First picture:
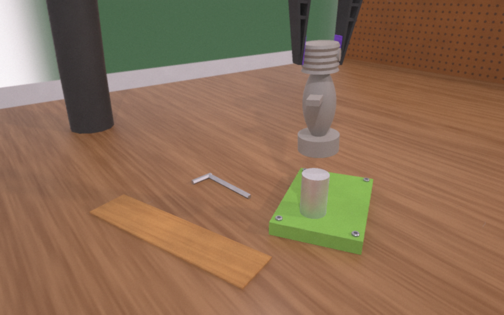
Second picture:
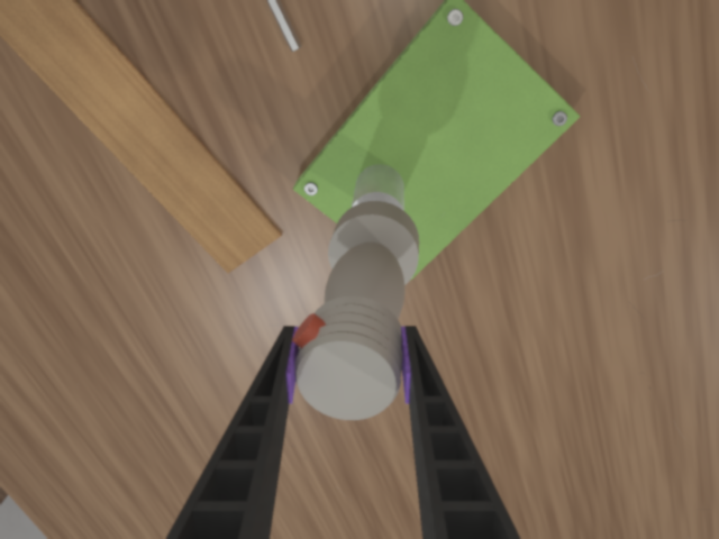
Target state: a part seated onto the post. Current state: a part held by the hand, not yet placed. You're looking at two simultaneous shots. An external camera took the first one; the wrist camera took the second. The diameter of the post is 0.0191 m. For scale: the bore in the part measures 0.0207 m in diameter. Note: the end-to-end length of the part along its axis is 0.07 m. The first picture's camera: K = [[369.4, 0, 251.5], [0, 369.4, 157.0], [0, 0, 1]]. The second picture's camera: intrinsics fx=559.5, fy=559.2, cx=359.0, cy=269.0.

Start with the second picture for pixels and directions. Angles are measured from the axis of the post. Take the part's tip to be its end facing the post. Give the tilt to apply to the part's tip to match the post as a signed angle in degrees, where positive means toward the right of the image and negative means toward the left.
-3°

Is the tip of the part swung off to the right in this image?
Yes.

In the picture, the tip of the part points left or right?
right
